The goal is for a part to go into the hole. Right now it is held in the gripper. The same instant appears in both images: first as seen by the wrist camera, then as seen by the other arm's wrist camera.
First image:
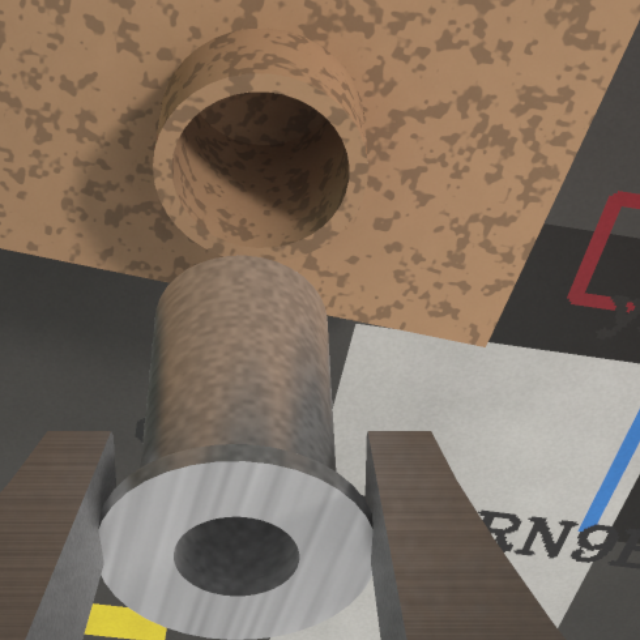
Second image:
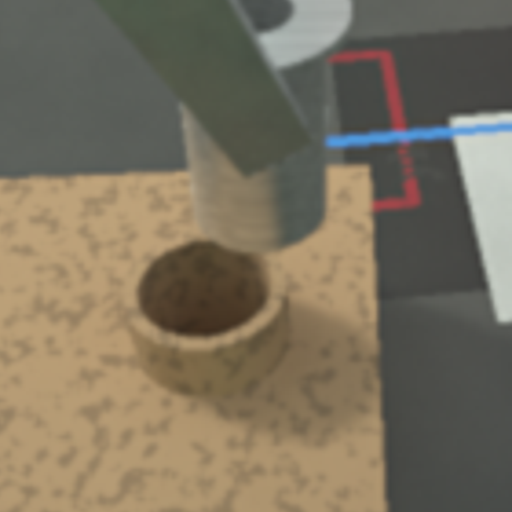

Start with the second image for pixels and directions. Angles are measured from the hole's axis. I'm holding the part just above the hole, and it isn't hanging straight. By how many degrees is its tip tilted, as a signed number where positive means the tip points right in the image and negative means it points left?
-2.2°
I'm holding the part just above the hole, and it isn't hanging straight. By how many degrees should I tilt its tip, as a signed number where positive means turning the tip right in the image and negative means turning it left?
2.2°
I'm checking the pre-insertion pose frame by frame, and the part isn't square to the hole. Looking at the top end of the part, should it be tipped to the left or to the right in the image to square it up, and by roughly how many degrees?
To the left, about 2.2°
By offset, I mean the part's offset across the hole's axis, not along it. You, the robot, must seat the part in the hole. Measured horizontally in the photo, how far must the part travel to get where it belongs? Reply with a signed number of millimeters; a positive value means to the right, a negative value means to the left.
-9.7 mm
